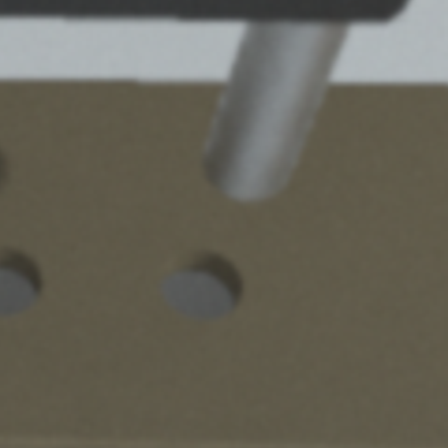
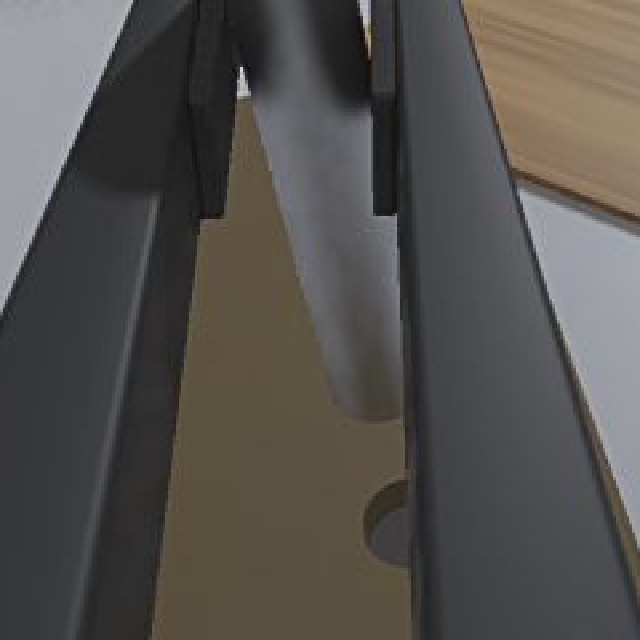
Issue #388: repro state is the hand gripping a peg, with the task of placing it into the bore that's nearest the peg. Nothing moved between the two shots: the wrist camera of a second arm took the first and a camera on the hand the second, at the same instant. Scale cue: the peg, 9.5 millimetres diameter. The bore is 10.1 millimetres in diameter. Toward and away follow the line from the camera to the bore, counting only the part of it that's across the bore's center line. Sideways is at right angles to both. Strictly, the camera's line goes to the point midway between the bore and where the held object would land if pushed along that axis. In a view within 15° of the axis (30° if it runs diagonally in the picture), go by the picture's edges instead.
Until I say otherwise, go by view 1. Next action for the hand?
It's lined up and straight, so guide it straight in.
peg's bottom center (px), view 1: (246, 164)
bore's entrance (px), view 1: (201, 284)
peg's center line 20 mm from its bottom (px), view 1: (292, 40)
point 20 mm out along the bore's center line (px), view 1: (237, 186)
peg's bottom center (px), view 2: (379, 378)
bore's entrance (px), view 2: (409, 521)
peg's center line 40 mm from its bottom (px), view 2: (303, 49)
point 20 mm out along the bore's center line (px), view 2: (384, 406)
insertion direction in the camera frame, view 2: [0.13, 0.79, 0.60]
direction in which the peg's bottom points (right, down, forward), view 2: [0.14, 0.79, 0.60]
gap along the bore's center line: 24.2 mm
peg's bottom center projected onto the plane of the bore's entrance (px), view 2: (410, 521)
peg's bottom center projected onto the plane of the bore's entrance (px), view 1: (201, 284)
